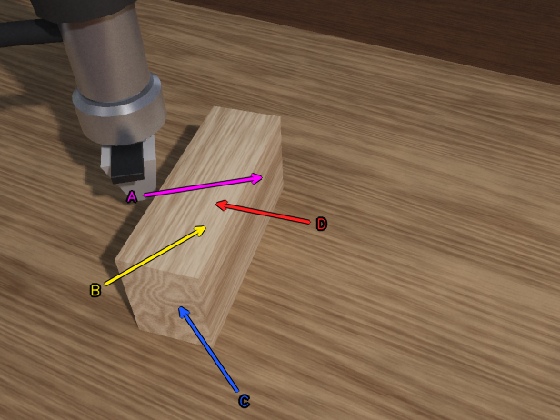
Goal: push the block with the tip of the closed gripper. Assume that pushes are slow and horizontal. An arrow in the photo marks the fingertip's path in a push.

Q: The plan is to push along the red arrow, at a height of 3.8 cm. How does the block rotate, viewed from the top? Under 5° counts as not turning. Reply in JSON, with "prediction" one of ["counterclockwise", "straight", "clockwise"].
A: {"prediction": "counterclockwise"}
